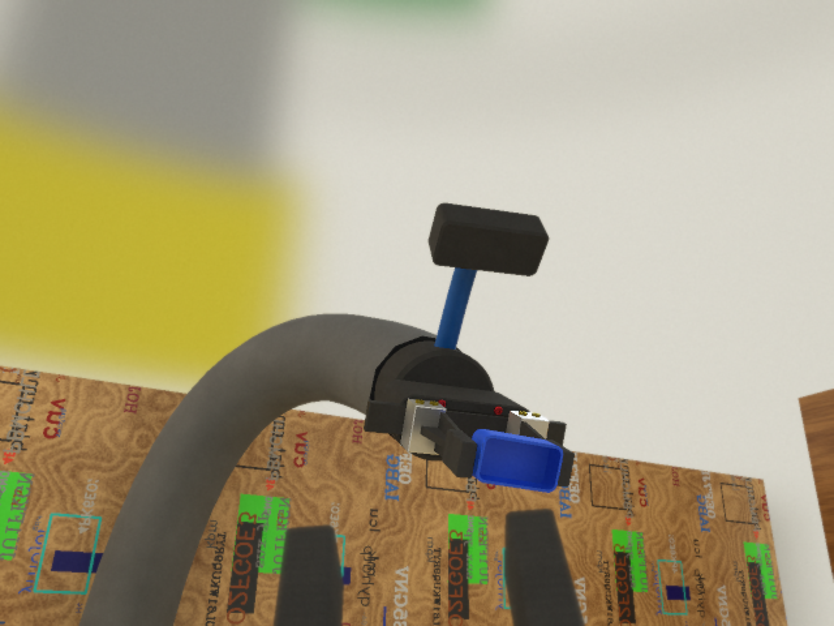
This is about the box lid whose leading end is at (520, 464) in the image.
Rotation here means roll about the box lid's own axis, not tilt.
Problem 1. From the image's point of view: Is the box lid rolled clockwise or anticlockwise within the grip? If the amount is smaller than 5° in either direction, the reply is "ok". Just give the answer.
ok
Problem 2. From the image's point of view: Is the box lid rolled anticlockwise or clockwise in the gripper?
Clockwise
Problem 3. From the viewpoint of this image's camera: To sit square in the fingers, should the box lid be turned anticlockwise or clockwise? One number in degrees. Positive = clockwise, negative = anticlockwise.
-3.6
